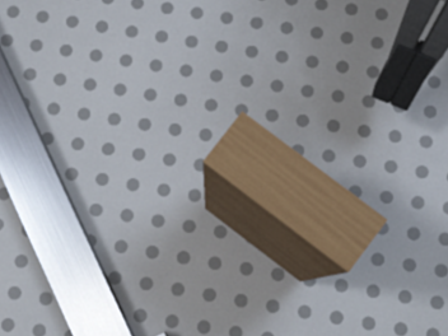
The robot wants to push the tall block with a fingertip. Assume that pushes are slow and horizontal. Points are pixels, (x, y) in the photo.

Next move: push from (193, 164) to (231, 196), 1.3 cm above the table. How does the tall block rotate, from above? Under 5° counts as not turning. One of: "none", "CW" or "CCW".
none
